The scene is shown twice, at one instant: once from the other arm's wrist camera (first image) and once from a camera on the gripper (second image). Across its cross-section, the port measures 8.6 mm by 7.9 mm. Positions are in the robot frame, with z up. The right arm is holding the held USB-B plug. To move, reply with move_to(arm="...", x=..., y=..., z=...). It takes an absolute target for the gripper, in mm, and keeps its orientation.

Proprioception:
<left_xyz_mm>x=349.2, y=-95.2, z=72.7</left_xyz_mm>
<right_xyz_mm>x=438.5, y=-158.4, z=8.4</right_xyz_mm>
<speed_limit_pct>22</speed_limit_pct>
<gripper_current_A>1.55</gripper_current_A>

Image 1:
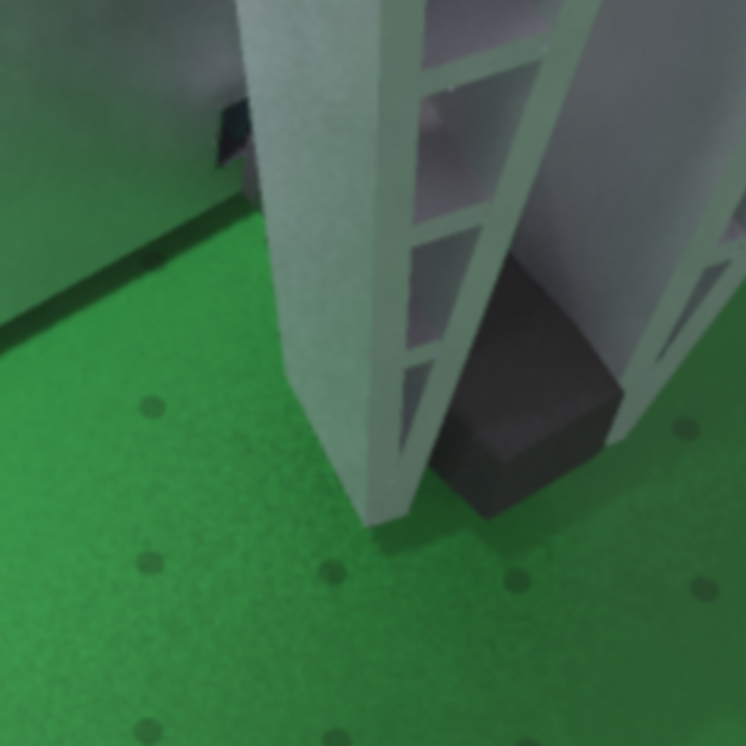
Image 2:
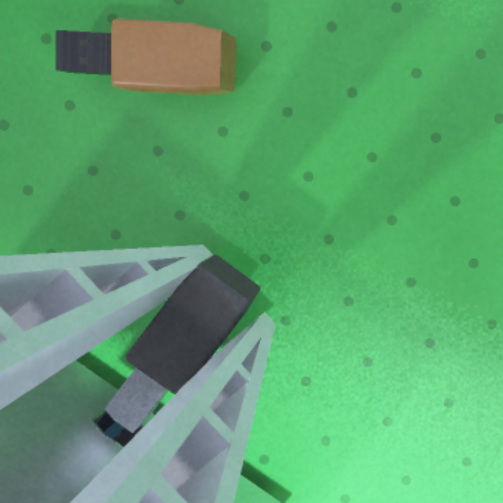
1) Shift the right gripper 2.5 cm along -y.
move_to(arm="right", x=438.5, y=-183.4, z=8.4)

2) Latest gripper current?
1.55 A
